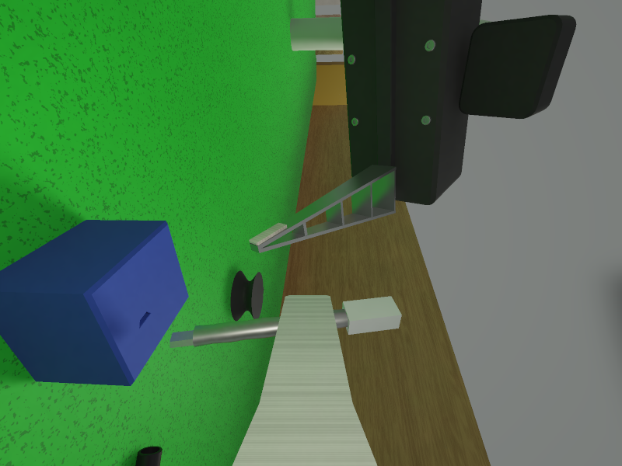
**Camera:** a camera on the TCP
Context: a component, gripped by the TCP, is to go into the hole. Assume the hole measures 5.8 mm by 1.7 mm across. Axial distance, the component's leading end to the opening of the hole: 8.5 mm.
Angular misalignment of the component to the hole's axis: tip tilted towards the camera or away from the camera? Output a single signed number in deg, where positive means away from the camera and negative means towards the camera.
-9

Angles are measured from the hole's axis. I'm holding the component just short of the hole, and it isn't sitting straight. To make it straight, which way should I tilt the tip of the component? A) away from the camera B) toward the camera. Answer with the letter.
A

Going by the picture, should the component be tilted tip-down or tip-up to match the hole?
tip-up

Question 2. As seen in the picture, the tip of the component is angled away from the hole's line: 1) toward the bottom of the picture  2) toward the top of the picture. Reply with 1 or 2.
1

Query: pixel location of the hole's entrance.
[144, 318]

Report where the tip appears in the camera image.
[171, 338]

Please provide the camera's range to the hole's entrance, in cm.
10.2 cm

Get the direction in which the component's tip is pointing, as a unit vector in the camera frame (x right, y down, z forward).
[-0.99, 0.08, -0.14]

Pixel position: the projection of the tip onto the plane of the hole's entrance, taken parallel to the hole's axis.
[143, 337]

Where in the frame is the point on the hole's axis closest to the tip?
[172, 319]
